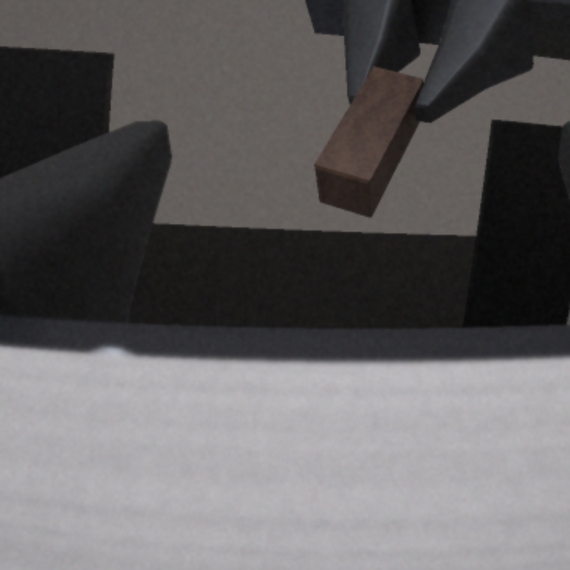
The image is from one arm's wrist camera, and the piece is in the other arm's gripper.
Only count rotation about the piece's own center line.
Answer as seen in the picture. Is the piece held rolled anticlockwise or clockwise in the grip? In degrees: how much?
clockwise, 9°
